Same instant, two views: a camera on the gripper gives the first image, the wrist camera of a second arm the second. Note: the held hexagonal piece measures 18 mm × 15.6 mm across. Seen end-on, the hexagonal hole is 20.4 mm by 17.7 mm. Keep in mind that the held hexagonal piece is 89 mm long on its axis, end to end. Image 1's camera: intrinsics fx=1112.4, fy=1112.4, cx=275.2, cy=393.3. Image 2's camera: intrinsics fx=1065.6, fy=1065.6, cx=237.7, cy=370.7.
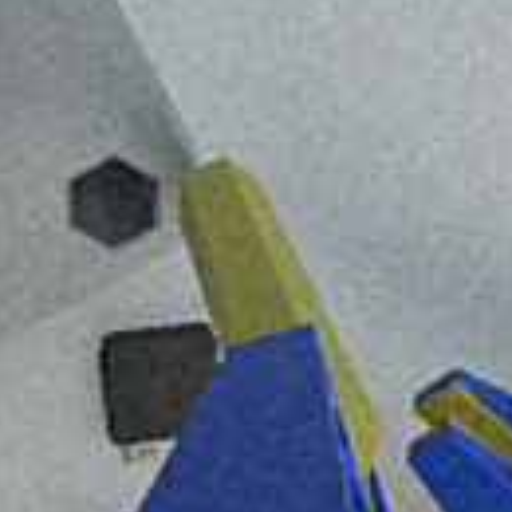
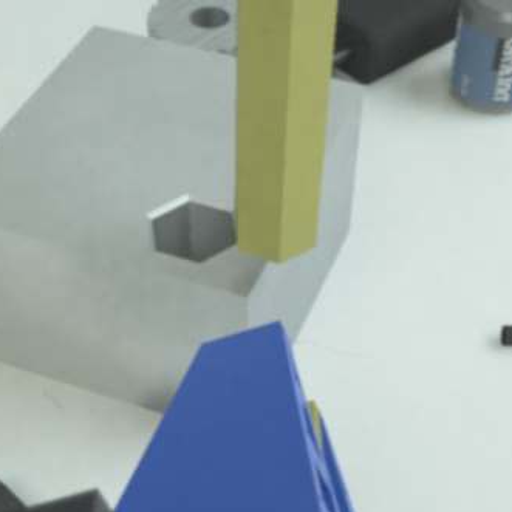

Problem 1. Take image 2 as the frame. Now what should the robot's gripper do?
Twist the held hexagonal piece 4° counterclockwise, as seen from its back end. Shift the held hexagonal piece 16.8 mm left and 12.4 mm away from the camera. Then guide it straight in.
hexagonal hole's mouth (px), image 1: (114, 206)
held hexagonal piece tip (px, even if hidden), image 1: (218, 197)
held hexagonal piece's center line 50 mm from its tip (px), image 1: (265, 314)
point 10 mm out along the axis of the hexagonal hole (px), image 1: (118, 226)
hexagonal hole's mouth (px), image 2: (194, 227)
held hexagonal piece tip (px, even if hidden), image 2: (274, 235)
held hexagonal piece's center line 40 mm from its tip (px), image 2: (282, 61)
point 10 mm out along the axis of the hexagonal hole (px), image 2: (192, 191)
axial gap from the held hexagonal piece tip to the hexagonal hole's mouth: 8.8 mm
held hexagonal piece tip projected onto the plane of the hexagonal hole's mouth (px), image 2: (273, 267)
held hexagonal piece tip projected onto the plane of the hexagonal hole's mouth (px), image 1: (211, 180)
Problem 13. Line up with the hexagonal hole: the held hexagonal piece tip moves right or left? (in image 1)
left
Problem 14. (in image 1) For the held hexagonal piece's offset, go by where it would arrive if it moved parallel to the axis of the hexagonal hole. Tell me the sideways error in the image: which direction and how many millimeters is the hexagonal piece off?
Right, 20.9 mm
